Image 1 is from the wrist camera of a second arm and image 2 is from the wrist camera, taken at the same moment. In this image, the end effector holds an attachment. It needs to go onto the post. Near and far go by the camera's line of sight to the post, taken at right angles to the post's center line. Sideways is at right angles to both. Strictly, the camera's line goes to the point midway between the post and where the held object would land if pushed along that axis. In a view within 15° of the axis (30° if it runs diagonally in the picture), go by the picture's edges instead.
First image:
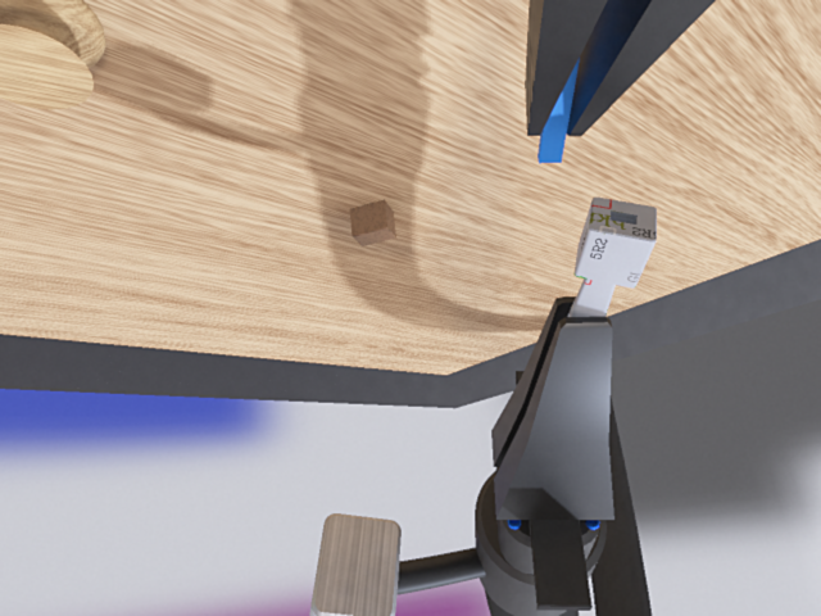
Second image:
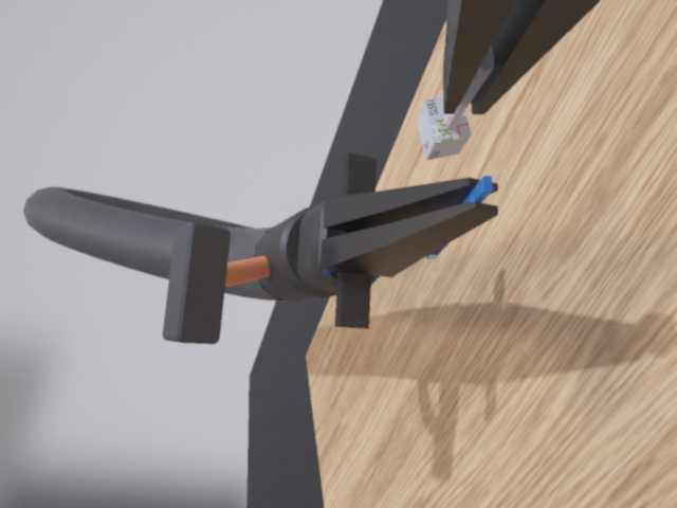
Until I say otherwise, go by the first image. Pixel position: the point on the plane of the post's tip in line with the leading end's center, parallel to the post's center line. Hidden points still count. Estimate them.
(627, 206)
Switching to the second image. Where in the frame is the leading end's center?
(438, 137)
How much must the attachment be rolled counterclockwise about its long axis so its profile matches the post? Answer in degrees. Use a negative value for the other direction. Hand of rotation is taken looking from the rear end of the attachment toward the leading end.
-14
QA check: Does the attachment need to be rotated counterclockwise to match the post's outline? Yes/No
No
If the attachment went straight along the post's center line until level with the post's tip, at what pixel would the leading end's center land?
(436, 141)
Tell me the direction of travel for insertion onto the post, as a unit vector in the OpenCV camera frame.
[0.01, 0.21, 0.98]
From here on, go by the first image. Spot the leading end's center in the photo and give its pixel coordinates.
(623, 217)
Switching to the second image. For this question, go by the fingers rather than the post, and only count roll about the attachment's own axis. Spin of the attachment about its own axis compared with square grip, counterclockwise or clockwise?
Counterclockwise
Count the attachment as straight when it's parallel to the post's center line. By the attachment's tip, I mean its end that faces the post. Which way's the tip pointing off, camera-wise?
Away from the camera.
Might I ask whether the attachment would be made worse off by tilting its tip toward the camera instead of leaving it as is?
No
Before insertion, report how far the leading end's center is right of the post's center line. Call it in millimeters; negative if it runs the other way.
-21.6
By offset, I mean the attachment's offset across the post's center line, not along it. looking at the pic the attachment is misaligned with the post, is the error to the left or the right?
to the left
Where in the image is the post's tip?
(488, 183)
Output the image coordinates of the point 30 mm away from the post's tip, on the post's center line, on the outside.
(521, 143)
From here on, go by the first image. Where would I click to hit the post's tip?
(549, 159)
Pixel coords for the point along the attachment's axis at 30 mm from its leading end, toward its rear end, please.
(590, 306)
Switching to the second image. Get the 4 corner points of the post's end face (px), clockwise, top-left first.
(483, 175), (491, 176), (492, 190), (484, 190)
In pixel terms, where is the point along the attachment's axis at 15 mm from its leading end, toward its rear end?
(448, 117)
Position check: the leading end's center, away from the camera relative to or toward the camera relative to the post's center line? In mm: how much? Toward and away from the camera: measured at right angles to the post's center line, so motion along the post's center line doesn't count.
Away, 3.8 mm
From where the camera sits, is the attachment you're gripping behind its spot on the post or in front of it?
Behind
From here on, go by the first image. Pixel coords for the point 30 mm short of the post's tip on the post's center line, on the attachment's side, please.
(535, 252)
